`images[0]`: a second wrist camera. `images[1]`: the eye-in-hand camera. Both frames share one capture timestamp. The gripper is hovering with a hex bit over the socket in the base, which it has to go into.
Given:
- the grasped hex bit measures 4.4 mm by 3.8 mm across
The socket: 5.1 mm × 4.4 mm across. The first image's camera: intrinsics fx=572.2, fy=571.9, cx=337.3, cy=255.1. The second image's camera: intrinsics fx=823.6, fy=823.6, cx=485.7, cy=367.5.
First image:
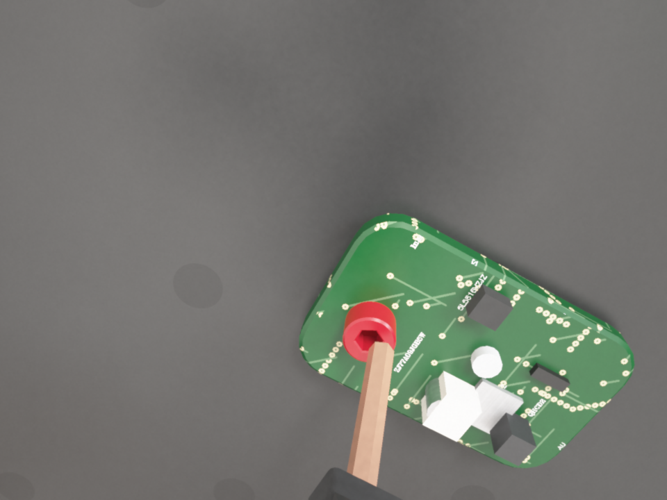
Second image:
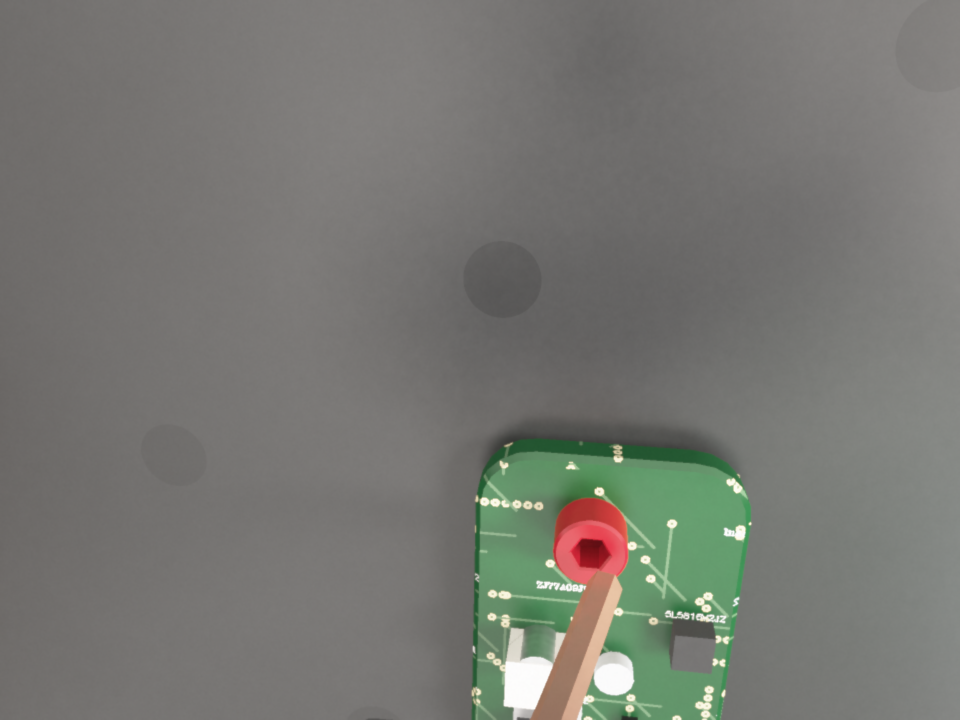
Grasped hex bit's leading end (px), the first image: [381, 349]
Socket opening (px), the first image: [369, 341]
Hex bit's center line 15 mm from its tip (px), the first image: [370, 419]
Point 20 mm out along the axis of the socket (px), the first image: [363, 414]
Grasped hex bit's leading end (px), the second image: [605, 583]
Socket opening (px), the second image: [590, 554]
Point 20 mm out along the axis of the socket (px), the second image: [588, 659]
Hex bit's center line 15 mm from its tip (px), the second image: [575, 662]
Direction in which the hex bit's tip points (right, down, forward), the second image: [0.35, -0.35, 0.87]
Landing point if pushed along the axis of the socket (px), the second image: [605, 566]
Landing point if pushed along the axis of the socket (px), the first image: [382, 337]
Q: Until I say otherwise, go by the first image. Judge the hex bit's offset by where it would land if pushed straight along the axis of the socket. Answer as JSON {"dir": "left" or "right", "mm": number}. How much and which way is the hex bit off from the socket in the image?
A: {"dir": "right", "mm": 2}
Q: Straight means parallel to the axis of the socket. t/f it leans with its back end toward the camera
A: false
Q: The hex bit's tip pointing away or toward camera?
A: toward
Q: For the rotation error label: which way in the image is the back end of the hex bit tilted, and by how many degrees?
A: Left, 5°
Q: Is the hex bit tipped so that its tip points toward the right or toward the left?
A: Its tip points toward the right.
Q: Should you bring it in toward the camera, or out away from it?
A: Out away from it
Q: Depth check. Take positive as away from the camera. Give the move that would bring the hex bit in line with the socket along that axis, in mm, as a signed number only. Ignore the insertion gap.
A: +1
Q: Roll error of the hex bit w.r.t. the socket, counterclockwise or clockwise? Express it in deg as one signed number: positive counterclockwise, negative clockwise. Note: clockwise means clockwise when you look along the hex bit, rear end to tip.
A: -1
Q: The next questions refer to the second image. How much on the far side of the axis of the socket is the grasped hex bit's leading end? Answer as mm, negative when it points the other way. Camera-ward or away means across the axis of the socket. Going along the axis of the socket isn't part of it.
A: 2
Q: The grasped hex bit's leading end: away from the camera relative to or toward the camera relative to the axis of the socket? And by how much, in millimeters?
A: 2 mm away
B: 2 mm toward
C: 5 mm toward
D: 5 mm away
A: A
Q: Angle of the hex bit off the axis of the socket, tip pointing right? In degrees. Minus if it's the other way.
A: 13
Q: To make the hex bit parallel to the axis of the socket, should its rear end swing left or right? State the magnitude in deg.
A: 13 deg right
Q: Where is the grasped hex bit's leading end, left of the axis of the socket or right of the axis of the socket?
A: Right
